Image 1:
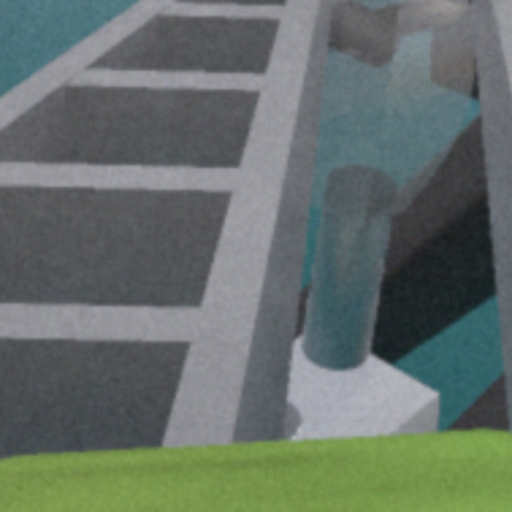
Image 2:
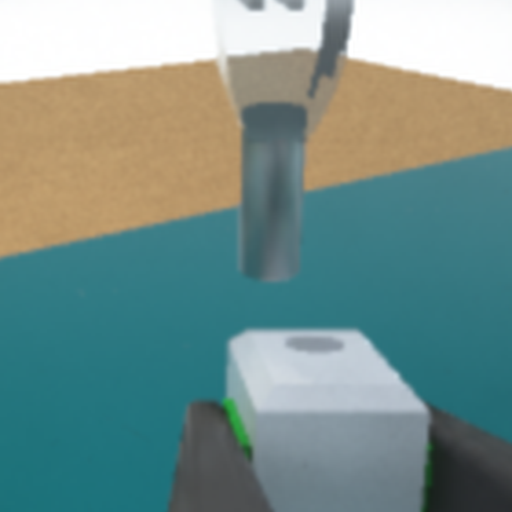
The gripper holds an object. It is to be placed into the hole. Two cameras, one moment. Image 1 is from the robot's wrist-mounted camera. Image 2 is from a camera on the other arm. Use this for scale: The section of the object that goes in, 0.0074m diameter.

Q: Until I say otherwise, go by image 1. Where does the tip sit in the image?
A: x=334, y=351
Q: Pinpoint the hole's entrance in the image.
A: x=266, y=419
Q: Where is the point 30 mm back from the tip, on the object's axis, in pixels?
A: x=376, y=95
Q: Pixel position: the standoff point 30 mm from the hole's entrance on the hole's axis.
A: x=267, y=184
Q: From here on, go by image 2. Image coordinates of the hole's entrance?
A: x=313, y=342
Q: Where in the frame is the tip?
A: x=269, y=270
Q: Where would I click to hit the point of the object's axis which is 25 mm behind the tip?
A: x=275, y=67
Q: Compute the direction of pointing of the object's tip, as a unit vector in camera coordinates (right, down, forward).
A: [0.03, 0.92, 0.39]
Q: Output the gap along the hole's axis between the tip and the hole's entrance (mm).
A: 10.5 mm
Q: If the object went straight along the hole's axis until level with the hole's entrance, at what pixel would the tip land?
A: x=265, y=351
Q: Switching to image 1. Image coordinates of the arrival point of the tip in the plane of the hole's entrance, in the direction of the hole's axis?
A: x=332, y=431
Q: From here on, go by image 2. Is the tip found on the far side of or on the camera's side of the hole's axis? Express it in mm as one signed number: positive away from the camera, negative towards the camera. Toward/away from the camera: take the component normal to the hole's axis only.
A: -4.8
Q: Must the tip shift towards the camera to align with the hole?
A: no
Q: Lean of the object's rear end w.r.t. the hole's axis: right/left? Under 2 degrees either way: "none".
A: none
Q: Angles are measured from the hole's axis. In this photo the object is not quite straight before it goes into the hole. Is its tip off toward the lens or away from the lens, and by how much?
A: Away from the lens, 9°
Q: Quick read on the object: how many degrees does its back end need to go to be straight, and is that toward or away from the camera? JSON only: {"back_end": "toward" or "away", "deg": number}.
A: {"back_end": "away", "deg": 9}
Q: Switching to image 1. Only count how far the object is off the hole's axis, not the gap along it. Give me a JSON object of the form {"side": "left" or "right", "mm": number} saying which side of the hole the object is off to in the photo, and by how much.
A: {"side": "right", "mm": 7.3}
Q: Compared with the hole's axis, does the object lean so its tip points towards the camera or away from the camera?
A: towards
